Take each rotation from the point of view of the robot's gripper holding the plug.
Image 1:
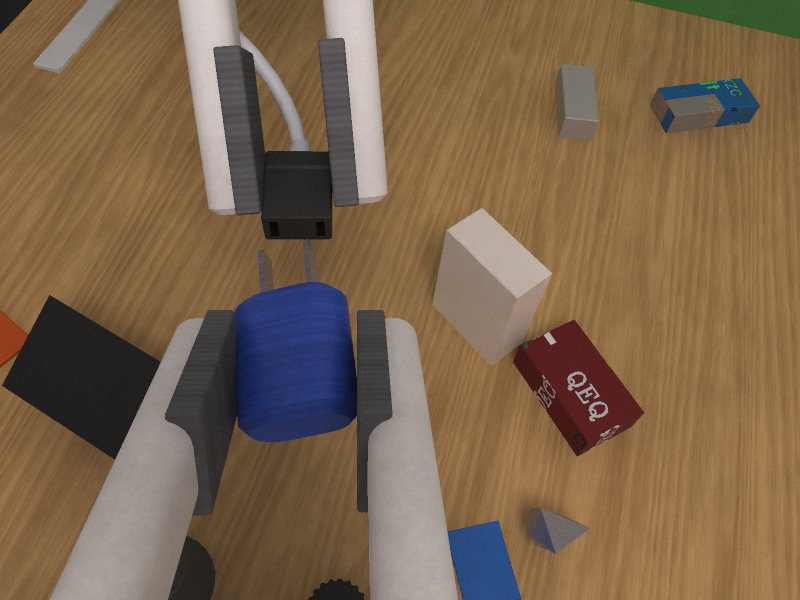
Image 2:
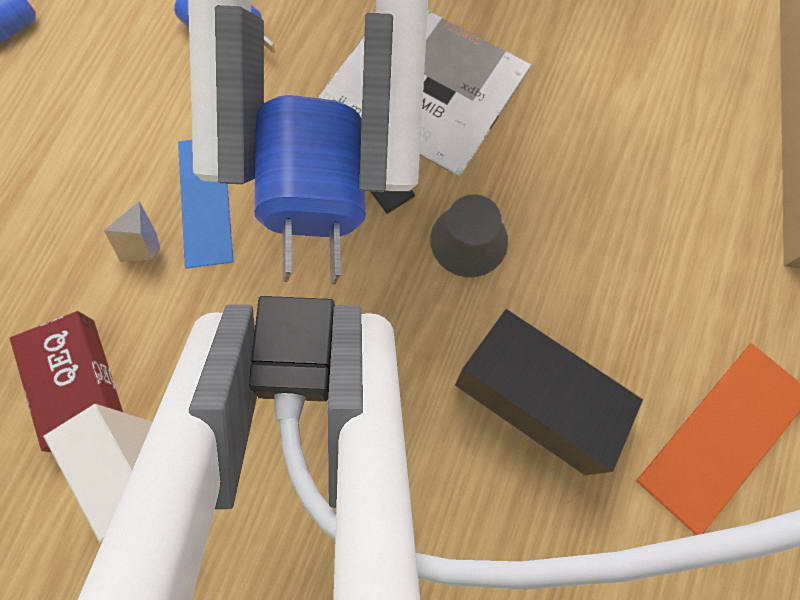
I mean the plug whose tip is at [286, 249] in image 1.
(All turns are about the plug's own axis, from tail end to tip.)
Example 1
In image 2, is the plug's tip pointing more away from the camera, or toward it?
toward
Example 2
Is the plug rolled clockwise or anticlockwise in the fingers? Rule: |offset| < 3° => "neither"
anticlockwise
